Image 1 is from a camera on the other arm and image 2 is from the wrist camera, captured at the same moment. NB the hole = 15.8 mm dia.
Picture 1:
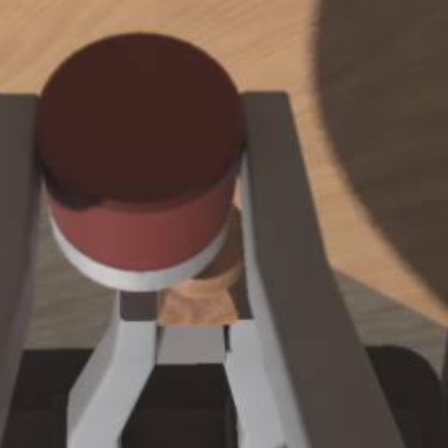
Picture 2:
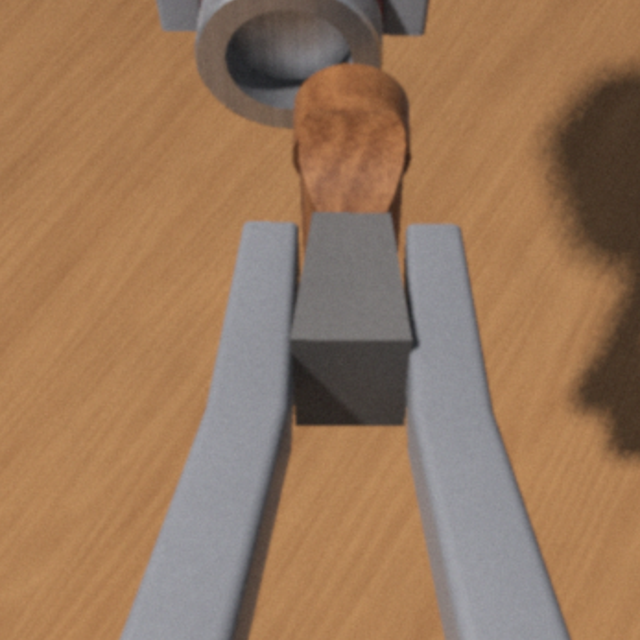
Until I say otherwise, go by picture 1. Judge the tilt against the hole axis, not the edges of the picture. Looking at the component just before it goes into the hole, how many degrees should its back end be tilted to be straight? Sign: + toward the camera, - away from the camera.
+4°
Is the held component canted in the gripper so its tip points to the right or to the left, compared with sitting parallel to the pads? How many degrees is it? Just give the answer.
0 degrees
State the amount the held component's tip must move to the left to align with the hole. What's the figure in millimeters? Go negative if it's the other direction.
7.9
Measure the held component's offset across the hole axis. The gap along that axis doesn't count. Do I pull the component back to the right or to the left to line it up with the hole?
left
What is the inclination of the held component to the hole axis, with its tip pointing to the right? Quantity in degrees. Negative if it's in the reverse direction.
0
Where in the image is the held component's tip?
[198, 233]
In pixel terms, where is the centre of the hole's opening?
[140, 208]
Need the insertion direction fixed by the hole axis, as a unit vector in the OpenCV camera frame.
[0.00, -0.46, -0.89]
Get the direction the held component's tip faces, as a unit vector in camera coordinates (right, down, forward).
[-0.01, -0.40, -0.92]
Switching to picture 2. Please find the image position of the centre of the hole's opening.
[288, 61]
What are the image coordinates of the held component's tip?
[351, 103]
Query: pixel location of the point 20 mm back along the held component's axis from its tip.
[351, 233]
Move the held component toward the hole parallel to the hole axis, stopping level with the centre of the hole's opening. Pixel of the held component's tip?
[352, 61]
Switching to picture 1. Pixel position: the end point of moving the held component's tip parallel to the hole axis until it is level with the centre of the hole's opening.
[201, 209]
